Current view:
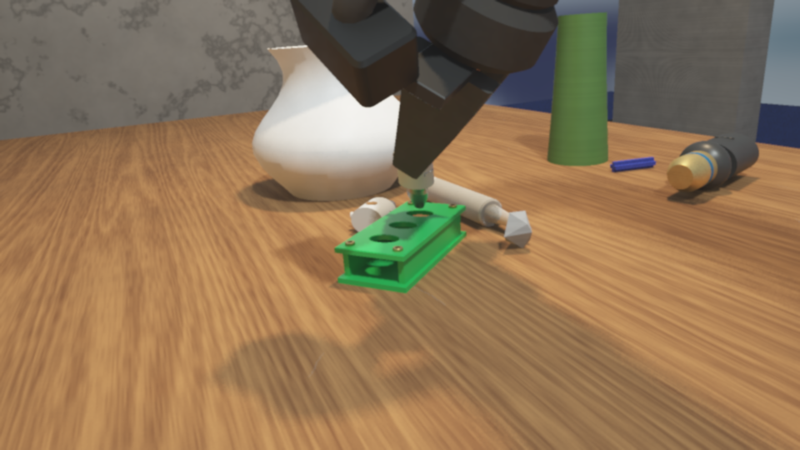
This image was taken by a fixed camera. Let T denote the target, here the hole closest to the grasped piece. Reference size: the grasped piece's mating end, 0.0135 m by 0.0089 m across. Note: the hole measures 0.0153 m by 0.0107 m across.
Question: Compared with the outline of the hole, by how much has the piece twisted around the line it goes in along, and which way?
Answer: Clockwise, 21°.

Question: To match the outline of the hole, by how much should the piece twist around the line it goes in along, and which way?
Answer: Anticlockwise, 21°.

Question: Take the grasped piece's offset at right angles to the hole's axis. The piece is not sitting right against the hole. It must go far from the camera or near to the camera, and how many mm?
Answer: Near to the camera, by 3.2 mm.

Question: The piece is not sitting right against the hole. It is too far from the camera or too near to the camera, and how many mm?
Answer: Too far from the camera, by 3.2 mm.

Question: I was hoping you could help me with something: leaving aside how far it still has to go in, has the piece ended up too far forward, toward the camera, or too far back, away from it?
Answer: back

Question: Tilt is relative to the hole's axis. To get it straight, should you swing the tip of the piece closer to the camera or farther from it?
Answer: closer

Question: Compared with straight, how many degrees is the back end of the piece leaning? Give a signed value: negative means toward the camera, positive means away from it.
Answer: -14°

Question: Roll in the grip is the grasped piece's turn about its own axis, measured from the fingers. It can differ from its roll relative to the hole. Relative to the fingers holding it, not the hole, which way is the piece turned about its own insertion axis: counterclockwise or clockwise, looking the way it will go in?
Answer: Clockwise

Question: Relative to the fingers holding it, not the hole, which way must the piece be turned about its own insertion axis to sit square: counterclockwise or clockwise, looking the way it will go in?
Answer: Counterclockwise

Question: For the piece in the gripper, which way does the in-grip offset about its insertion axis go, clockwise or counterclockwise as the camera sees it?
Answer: clockwise
